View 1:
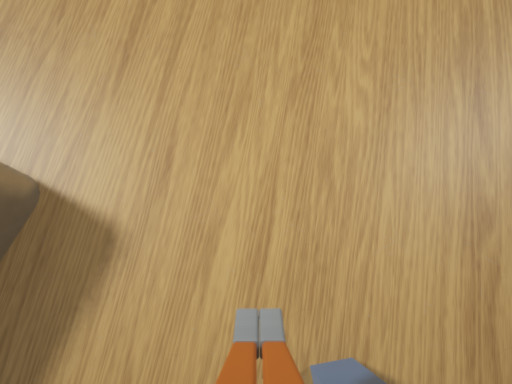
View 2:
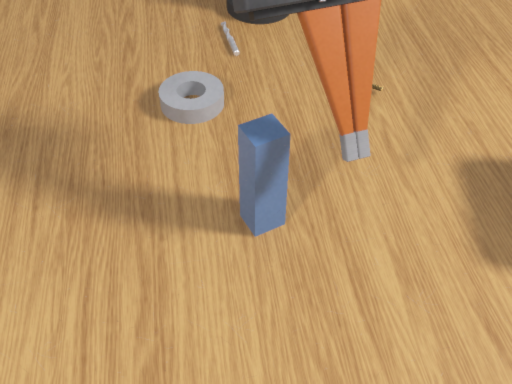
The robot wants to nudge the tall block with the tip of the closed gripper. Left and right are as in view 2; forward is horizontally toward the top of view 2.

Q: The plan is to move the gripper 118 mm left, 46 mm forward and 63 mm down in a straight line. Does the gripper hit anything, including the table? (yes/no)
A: yes
